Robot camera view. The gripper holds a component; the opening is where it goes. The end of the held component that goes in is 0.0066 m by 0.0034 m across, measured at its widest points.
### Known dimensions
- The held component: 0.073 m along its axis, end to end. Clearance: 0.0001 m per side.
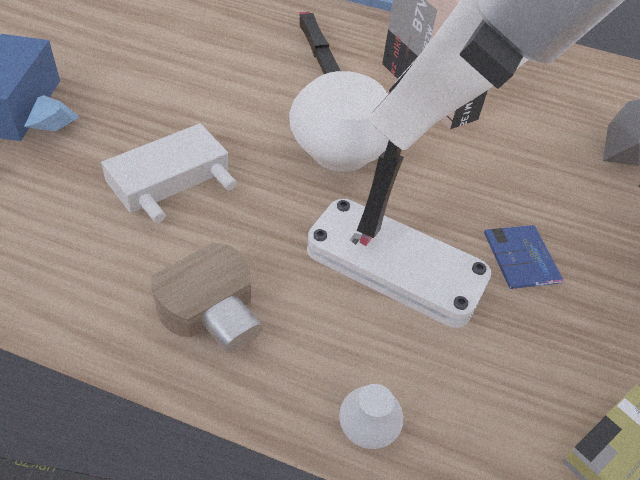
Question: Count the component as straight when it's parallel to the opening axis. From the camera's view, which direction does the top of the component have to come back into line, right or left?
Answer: Left
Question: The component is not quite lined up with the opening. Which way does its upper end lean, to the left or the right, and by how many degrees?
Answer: To the right, 5.7°
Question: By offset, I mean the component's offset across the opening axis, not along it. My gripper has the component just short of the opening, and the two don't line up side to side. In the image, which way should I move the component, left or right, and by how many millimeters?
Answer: Left, 4.0 mm
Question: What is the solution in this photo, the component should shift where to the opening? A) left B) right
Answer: A
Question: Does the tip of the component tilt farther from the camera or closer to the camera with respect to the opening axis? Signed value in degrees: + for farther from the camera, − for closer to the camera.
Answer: -17.3
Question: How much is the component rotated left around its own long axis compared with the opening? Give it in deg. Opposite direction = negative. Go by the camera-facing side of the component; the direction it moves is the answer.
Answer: -3.0
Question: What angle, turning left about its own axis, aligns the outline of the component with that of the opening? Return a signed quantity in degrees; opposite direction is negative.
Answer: 3.0
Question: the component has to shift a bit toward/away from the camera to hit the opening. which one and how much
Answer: away, 2.7 mm
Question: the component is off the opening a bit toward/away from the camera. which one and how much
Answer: toward, 2.7 mm
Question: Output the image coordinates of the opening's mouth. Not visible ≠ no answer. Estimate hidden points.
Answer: [355, 238]
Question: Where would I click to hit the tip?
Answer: [364, 241]
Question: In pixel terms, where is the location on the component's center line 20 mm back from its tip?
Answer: [377, 200]
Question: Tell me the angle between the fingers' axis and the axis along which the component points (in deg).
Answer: 30.9
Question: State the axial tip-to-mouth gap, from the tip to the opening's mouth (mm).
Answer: 1.8
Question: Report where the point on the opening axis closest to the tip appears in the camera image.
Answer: [356, 235]
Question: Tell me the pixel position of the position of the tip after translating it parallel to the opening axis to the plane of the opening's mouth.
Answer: [364, 244]
